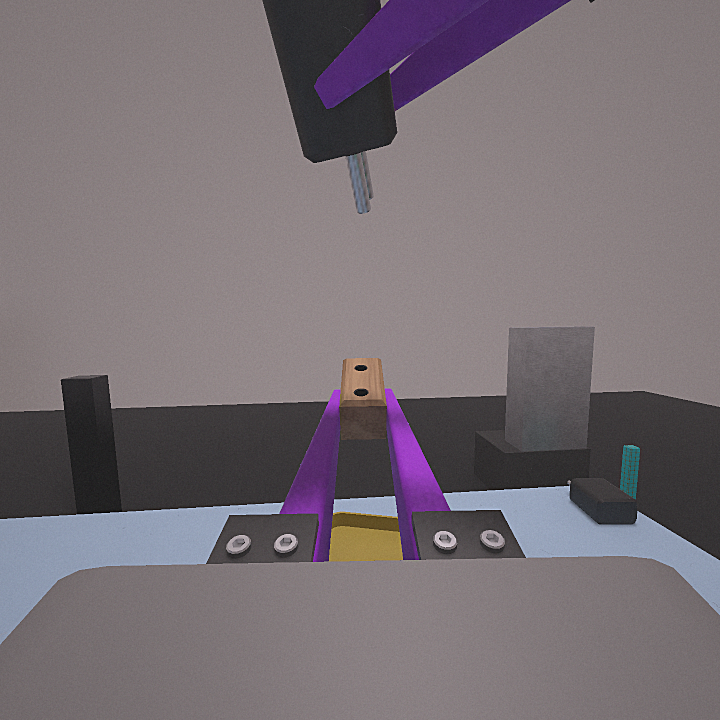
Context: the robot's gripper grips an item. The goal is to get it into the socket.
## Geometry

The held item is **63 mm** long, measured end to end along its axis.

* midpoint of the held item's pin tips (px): (366, 205)
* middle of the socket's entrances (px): (361, 379)
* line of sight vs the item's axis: 80°
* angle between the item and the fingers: 69°
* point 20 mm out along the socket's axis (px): (360, 332)
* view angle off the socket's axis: 60°
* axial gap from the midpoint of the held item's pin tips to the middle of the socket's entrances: 61.9 mm
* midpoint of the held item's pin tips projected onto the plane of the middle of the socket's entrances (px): (368, 374)

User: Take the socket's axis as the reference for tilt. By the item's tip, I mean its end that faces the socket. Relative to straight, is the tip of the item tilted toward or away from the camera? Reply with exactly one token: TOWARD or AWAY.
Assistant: AWAY

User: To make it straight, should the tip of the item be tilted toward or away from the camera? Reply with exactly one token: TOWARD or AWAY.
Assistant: TOWARD

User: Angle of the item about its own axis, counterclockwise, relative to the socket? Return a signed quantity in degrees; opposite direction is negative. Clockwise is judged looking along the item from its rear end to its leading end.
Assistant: -5

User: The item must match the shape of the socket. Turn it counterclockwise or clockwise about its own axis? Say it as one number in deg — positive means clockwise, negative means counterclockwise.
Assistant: -5

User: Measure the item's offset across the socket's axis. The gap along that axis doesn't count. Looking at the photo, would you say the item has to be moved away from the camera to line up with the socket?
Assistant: No

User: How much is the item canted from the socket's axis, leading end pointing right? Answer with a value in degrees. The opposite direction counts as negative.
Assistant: 11

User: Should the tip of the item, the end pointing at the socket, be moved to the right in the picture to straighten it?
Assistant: No

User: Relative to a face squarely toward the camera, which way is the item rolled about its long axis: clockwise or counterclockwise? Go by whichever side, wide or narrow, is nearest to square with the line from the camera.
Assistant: clockwise
